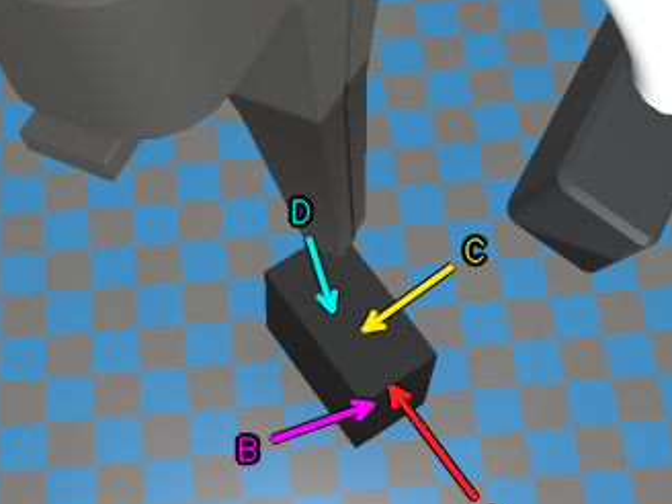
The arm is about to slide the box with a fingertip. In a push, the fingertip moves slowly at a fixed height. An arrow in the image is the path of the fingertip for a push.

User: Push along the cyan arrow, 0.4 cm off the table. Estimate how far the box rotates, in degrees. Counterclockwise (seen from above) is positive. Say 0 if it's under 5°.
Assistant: 0
